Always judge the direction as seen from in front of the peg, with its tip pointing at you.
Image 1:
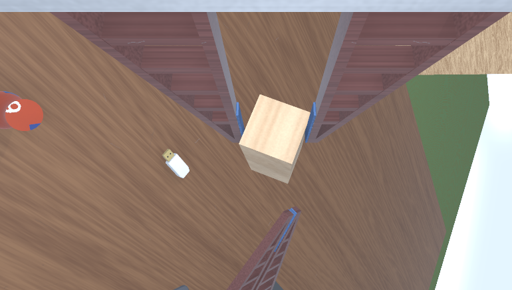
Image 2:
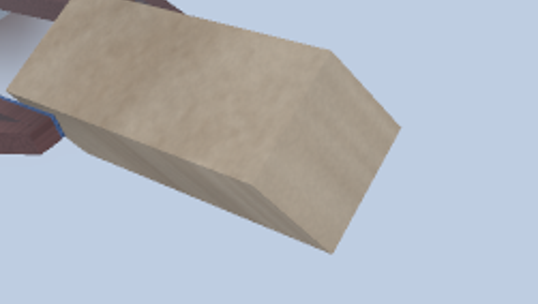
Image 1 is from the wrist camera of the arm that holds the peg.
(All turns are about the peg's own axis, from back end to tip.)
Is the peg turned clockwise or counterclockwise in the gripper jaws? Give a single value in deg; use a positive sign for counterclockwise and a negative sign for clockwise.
21
